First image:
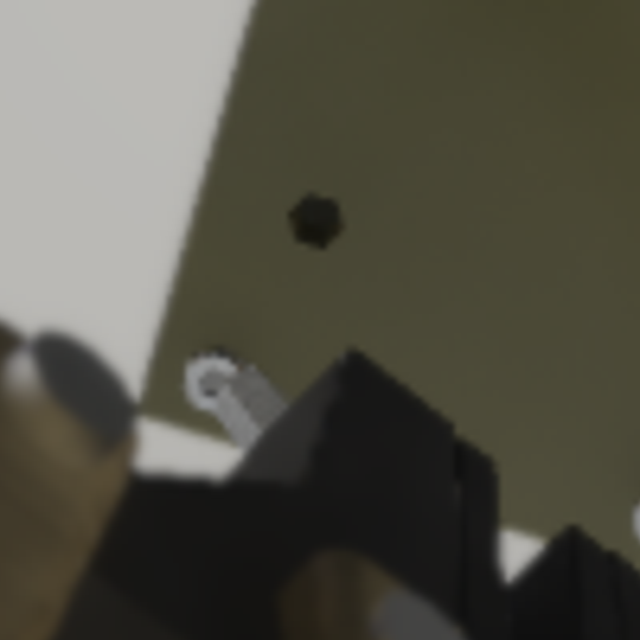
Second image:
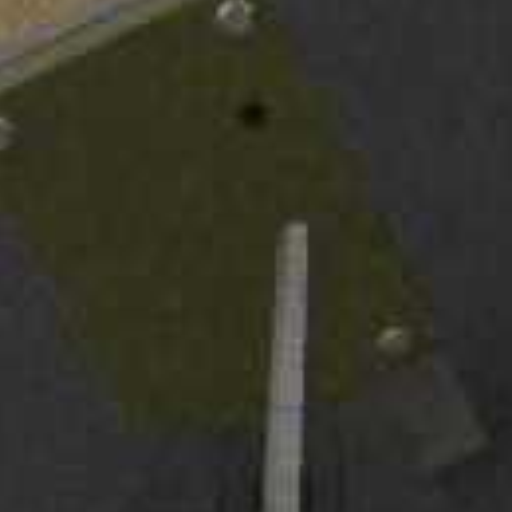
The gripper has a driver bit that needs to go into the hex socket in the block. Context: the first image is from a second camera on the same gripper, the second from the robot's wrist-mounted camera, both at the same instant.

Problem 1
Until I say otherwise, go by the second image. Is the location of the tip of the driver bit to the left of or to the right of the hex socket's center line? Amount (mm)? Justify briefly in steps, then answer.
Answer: Tip at (298, 233), hex socket at (253, 116)
Gap along the axis ≈ 37.3 mm
Pushed straight in, it lands at (258, 119)
Its miss has a component of 3.4 px to the right
Scale that way ≈ 7.08 px/mm
Offset = 3.4 / 7.08 = 0.5 mm
Final answer: Right, 0.5 mm
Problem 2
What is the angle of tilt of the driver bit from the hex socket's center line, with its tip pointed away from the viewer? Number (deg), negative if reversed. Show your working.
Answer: Tip at (298, 233)
30 mm back along its center line: (288, 459)
If it were straight, that would be at (349, 380)
The difference has a component of 67.3 px away from the viewer
At about 9.28 px/mm, that's 67.3 / 9.28 = 7.3 mm
Its tail end leans asin(7.3 / 30) = 14° that way, so its tip points toward the viewer
Final answer: -14
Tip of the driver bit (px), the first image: (246, 398)
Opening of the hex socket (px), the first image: (316, 221)
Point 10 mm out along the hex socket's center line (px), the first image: (301, 263)
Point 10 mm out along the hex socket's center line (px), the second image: (262, 142)
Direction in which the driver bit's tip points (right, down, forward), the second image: [0.04, -0.60, 0.80]
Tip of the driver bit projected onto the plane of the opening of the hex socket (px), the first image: (313, 212)
